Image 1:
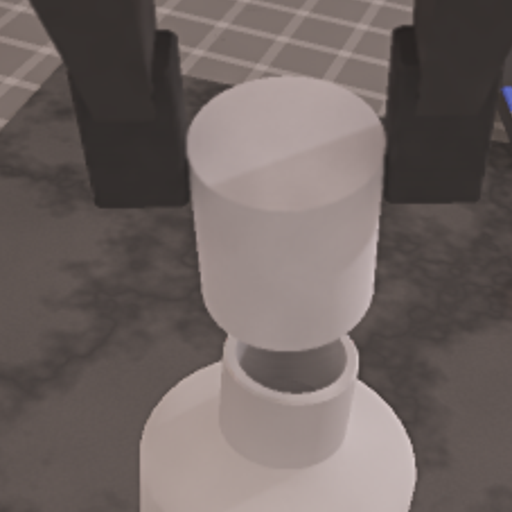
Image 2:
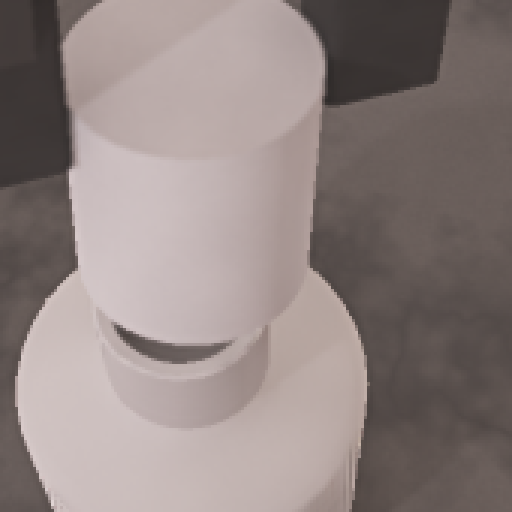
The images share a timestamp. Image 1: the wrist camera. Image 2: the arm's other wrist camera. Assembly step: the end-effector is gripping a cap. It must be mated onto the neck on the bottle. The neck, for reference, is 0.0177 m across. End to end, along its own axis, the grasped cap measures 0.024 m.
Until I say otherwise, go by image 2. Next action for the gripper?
Swing the cap's top 4 degrees left and 11 degrees closer to the camera, pivoting on its lower end. Shift the cap 1.7 mm left and 1.1 mm farther from the camera. Then push it straight on.
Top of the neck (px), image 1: (291, 353)
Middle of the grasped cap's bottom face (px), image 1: (287, 284)
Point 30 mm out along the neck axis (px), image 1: (316, 157)
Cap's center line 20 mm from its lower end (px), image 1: (286, 164)
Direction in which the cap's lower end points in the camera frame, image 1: [0.03, 0.63, 0.77]
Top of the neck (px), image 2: (180, 297)
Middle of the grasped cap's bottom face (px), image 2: (193, 255)
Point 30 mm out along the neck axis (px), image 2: (158, 125)
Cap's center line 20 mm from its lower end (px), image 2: (191, 96)
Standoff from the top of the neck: 10.3 mm
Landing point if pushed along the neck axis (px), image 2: (198, 305)
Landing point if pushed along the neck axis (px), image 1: (280, 344)
